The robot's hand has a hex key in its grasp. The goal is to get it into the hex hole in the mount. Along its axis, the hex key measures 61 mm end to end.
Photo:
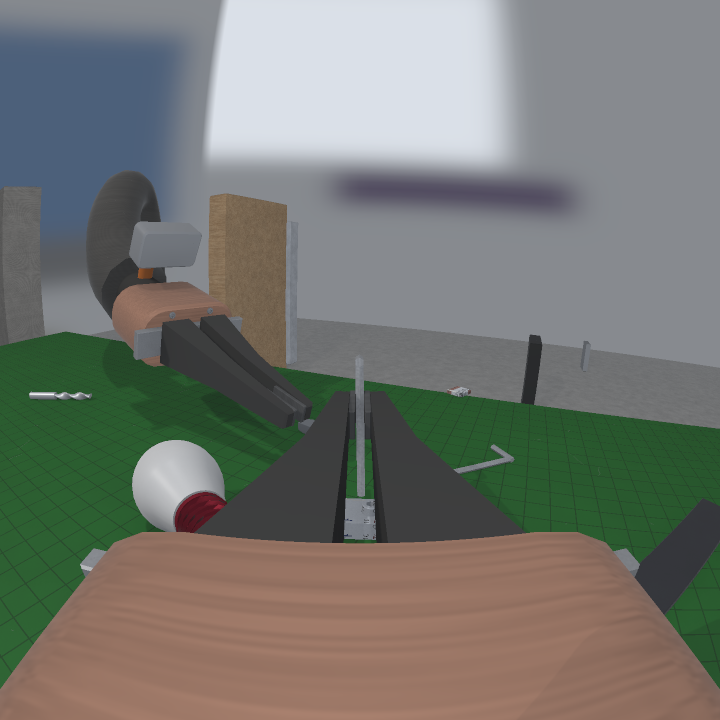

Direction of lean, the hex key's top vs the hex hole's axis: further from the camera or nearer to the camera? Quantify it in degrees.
10° further
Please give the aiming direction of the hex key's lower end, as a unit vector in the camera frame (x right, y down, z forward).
[0.01, 1.00, 0.07]
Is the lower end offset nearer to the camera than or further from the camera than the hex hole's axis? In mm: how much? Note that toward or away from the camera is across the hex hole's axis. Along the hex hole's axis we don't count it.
12 mm nearer
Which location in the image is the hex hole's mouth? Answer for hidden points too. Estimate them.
(370, 503)
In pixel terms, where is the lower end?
(361, 495)
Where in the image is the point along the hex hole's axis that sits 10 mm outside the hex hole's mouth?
(371, 486)
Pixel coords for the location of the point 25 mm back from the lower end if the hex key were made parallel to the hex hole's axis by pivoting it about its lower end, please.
(362, 445)
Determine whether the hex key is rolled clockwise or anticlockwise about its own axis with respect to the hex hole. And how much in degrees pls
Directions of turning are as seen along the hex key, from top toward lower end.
Can't tell exactly from this view: somewhere between 33° clockwise and 19° anticlockwise. I'd look again from closer, or from another side.
